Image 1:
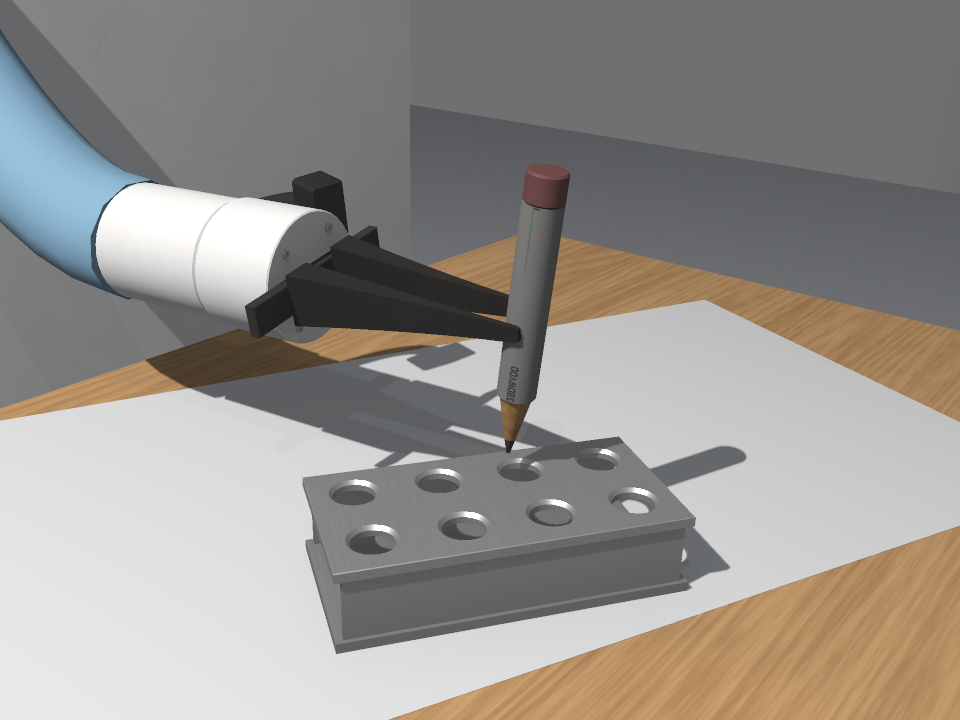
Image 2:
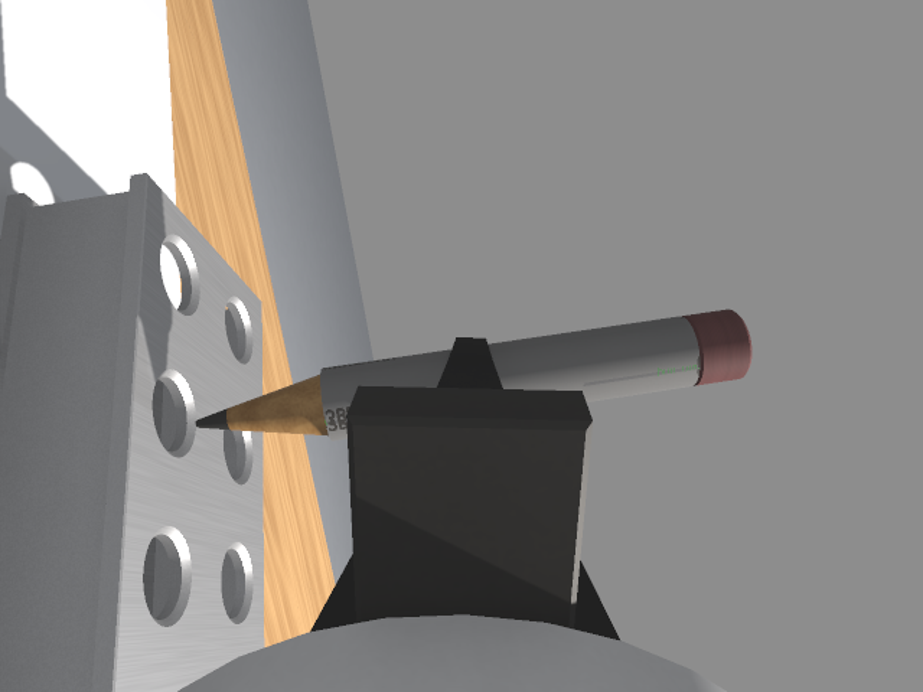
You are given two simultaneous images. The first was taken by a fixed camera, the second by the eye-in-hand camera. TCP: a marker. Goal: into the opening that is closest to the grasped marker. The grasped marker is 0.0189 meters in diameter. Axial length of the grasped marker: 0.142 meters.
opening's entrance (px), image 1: (520, 469)
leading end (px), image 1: (508, 452)
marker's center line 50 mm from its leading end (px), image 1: (520, 362)
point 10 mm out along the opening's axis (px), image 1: (521, 451)
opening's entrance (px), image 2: (175, 413)
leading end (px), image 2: (196, 423)
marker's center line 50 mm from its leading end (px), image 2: (392, 394)
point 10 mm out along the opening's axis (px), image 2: (212, 408)
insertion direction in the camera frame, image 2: [-0.99, 0.14, 0.06]
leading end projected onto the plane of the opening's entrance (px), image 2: (166, 428)
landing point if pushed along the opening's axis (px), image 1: (507, 466)
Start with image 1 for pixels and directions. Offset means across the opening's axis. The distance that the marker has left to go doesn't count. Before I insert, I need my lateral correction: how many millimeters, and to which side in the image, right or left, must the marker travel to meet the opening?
6 mm, right
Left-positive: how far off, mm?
6 mm
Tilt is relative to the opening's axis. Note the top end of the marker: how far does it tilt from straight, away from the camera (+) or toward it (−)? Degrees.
-5°
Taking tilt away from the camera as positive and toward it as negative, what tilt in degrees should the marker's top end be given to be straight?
+5°
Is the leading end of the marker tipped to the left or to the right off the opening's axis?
left
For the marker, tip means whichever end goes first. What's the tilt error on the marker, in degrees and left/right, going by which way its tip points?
5° left
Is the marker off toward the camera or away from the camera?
away from the camera
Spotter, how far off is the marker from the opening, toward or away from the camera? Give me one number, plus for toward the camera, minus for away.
-2 mm
